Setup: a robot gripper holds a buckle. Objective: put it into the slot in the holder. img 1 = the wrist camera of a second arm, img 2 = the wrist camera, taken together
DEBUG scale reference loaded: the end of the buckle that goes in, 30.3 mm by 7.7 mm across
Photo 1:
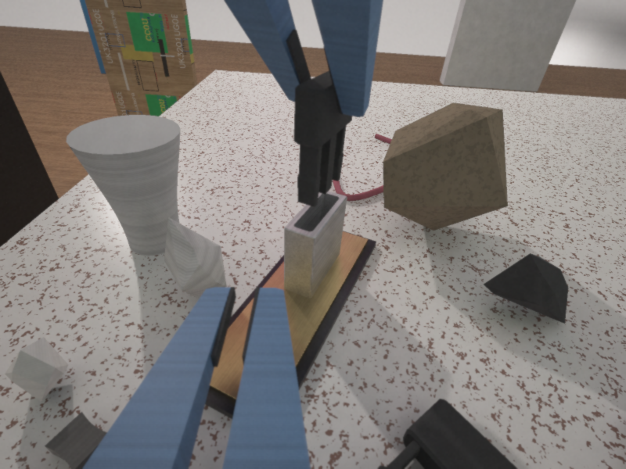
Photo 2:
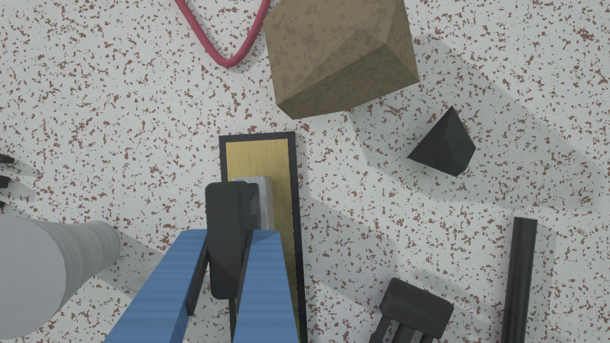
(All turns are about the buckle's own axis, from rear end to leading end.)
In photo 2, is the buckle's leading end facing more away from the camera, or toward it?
Away
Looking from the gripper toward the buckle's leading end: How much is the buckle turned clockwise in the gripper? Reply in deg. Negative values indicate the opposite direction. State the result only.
-4
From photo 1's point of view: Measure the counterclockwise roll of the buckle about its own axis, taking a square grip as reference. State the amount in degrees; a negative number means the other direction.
4
